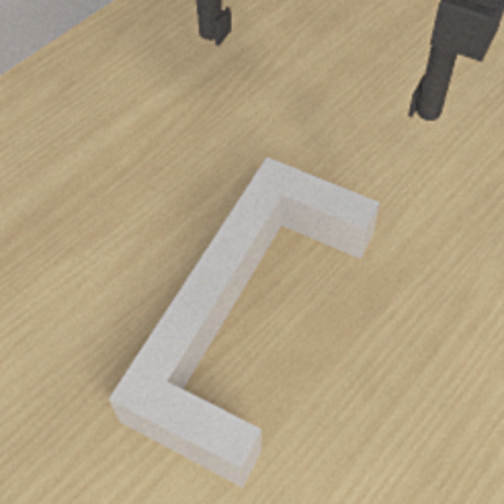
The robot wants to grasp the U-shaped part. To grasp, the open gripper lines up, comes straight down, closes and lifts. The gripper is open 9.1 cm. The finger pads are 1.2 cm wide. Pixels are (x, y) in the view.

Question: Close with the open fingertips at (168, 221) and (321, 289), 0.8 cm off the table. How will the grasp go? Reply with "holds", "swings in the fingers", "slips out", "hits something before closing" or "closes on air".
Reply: holds
